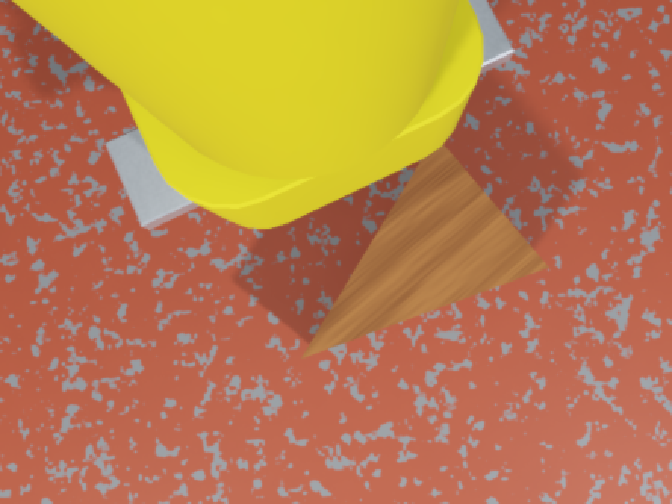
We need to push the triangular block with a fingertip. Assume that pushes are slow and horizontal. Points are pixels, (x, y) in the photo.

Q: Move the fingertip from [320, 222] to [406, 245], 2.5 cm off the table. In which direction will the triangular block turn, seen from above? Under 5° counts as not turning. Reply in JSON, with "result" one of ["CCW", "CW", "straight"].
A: {"result": "straight"}
